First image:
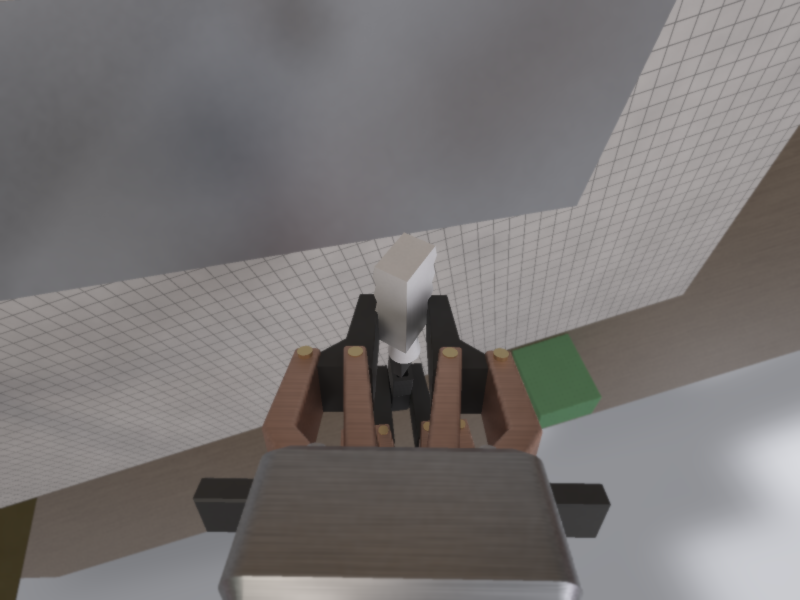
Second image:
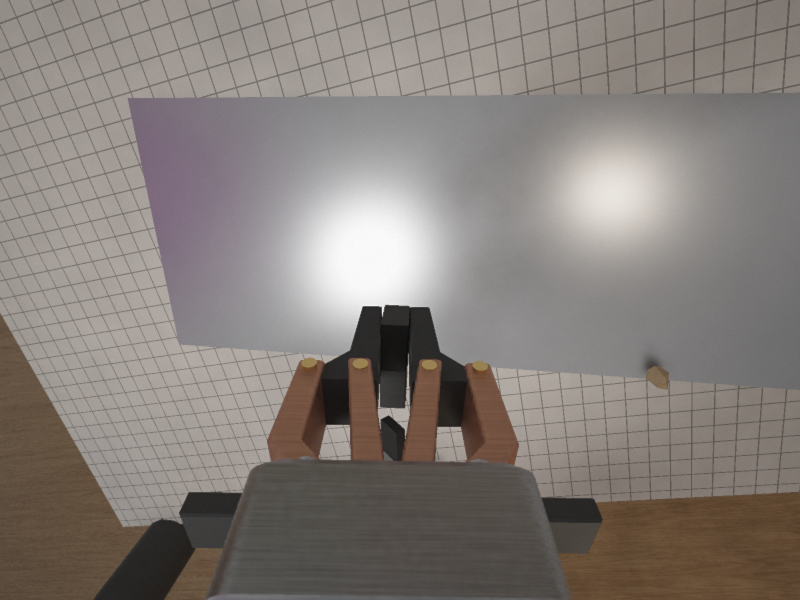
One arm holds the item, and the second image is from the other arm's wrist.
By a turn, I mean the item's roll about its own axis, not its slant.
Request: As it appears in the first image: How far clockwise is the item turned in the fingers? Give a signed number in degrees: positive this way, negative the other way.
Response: 31
